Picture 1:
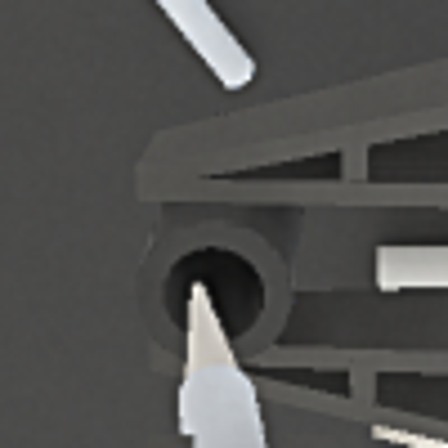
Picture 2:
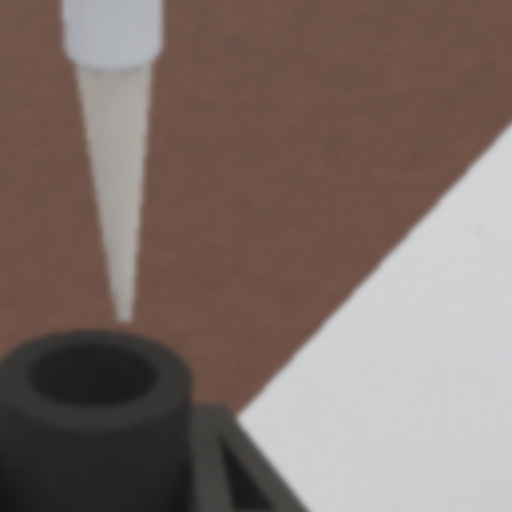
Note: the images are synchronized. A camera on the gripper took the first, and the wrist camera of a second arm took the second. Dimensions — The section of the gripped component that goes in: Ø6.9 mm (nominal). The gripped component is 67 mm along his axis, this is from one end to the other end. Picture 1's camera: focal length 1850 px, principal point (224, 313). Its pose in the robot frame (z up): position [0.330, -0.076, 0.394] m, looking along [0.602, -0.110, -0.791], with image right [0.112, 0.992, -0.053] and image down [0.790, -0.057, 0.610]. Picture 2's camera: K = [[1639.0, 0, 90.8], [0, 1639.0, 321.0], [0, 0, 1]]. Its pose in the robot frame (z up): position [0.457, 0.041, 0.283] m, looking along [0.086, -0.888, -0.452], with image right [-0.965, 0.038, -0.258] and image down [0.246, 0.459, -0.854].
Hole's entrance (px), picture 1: (213, 295)
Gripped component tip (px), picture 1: (197, 289)
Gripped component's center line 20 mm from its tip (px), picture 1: (209, 359)
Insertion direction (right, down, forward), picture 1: [0.08, -0.38, 0.92]
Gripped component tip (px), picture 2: (123, 318)
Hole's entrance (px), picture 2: (92, 374)
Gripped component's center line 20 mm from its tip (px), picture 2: (117, 145)
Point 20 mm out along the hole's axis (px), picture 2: (94, 191)
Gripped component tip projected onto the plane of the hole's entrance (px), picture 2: (122, 368)
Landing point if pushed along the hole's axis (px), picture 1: (201, 273)
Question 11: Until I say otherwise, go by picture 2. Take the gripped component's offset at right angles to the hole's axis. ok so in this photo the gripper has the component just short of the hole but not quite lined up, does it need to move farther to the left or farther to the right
farther to the left
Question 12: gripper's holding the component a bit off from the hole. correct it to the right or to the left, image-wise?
to the left
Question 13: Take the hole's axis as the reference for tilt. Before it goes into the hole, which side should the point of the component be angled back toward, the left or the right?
It should be angled back toward the left.
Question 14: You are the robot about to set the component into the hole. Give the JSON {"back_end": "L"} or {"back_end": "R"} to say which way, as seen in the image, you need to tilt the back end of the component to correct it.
{"back_end": "R"}
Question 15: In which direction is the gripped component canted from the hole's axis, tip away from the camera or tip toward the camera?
Away
